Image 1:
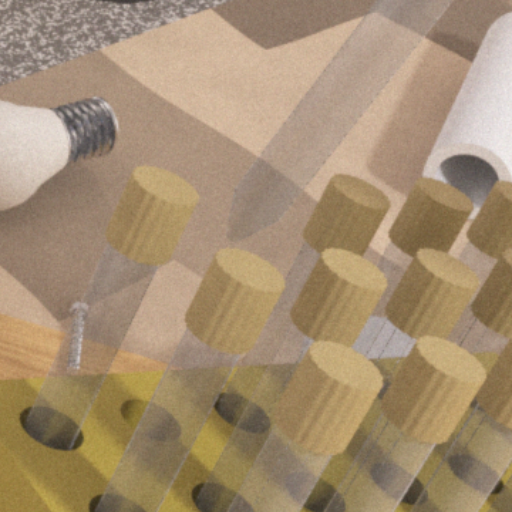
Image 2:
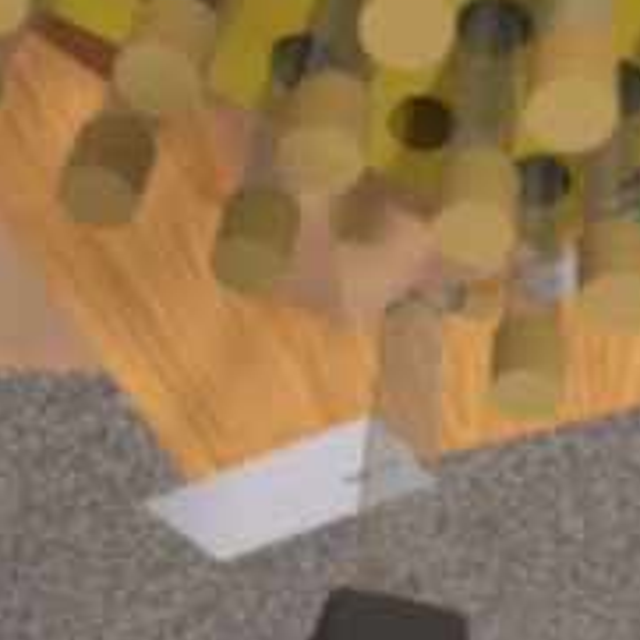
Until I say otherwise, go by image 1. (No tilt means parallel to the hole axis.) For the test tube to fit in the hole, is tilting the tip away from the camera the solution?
No

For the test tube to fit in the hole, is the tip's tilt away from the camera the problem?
Yes

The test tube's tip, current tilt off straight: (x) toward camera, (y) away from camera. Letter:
y

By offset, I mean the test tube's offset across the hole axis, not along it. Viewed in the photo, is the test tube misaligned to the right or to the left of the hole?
Left

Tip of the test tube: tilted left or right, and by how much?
Left by 10°

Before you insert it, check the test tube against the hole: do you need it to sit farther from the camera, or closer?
Farther

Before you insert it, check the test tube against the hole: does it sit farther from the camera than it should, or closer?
Closer
